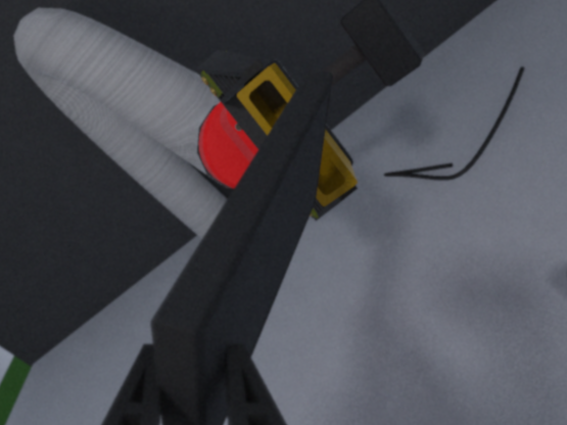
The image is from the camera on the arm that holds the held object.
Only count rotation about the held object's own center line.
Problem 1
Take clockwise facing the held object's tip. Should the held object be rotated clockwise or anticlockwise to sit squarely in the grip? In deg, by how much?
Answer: anticlockwise, 2°
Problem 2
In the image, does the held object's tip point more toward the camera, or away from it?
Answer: away
